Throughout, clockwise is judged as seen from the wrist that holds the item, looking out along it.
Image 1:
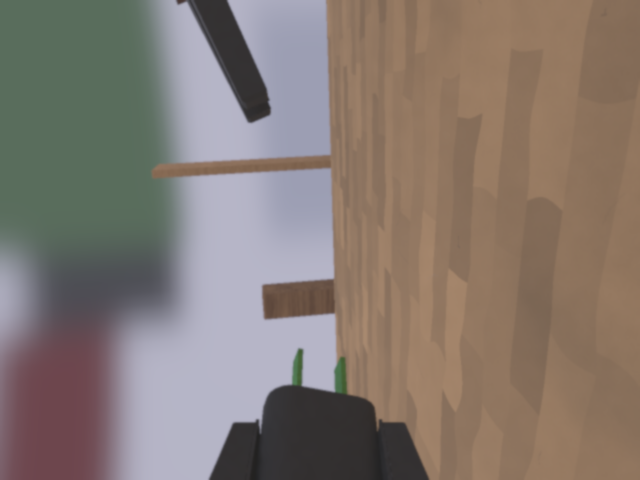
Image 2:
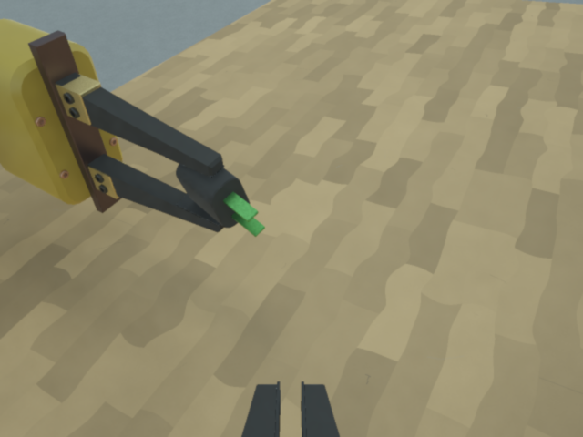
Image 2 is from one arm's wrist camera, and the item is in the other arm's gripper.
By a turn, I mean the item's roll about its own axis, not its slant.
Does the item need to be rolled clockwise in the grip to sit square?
No
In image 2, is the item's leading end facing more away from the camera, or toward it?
Toward
